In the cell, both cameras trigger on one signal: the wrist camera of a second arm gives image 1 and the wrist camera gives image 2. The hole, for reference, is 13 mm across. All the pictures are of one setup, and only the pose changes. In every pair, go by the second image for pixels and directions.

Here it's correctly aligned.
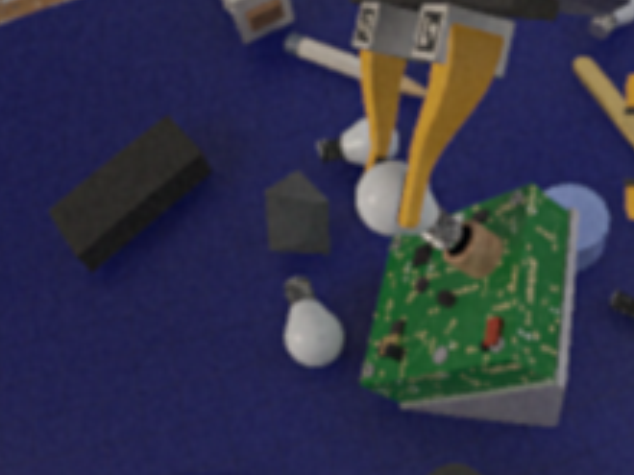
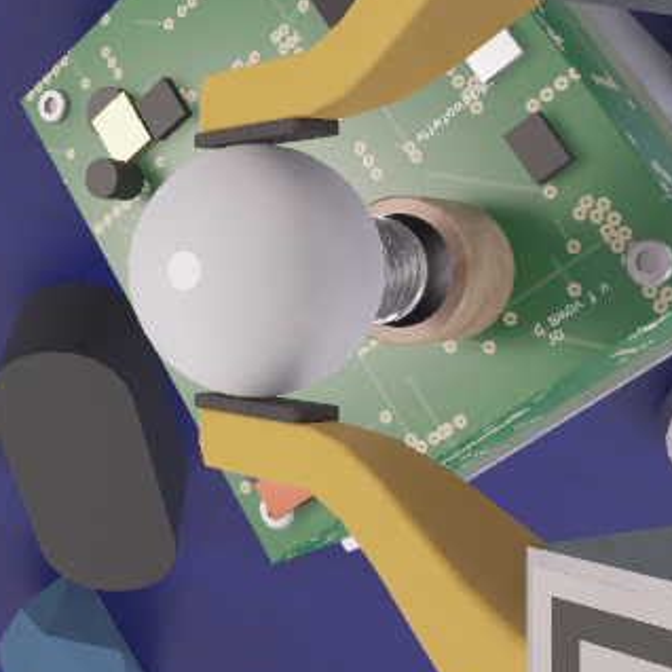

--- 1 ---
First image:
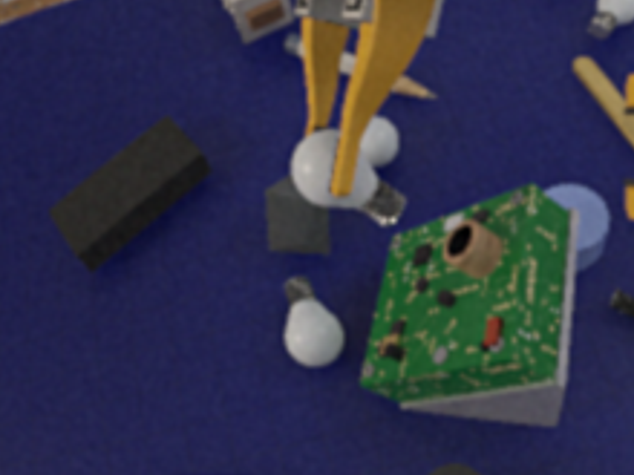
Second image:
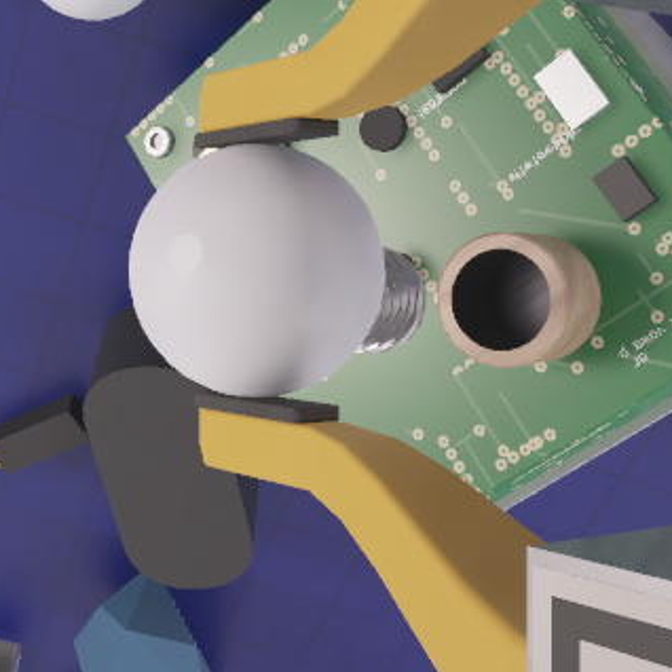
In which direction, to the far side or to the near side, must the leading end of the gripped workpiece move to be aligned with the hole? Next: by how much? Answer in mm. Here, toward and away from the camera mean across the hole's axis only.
3.2 mm to the near side

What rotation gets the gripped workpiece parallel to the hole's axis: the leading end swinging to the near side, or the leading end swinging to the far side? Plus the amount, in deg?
1 deg to the near side

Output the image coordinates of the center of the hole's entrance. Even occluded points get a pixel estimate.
(499, 299)

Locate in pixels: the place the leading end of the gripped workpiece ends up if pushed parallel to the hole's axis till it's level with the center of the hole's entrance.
(475, 297)

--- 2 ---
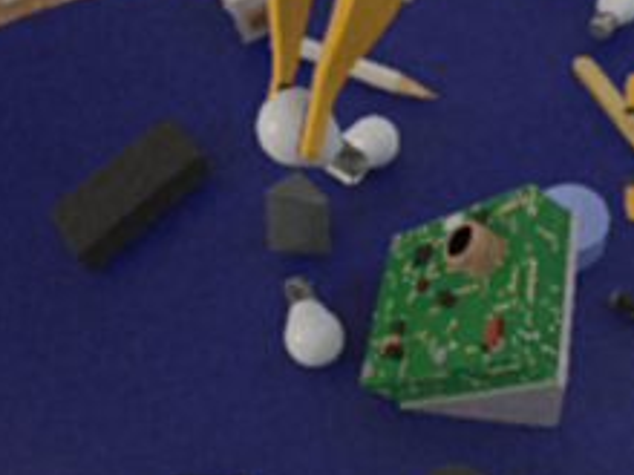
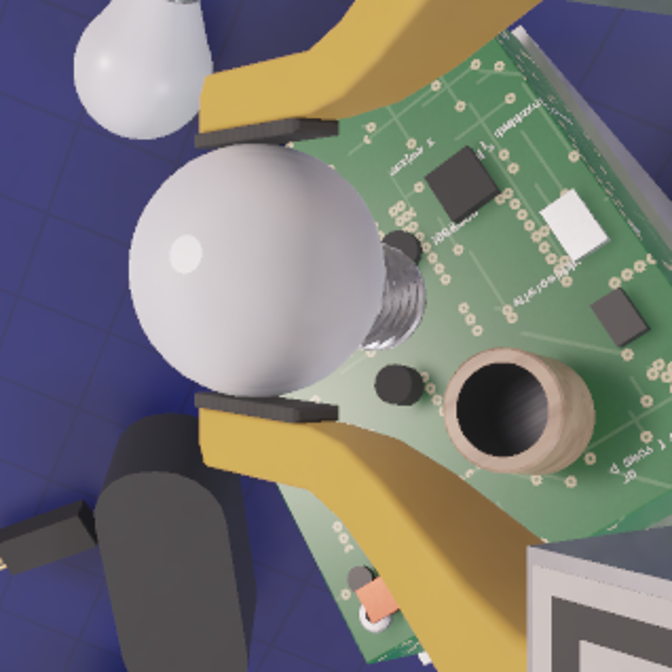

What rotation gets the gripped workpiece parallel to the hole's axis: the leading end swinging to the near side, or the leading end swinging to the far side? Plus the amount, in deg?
0 deg

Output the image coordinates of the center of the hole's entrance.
(501, 409)

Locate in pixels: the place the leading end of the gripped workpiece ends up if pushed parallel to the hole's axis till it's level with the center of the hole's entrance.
(516, 339)
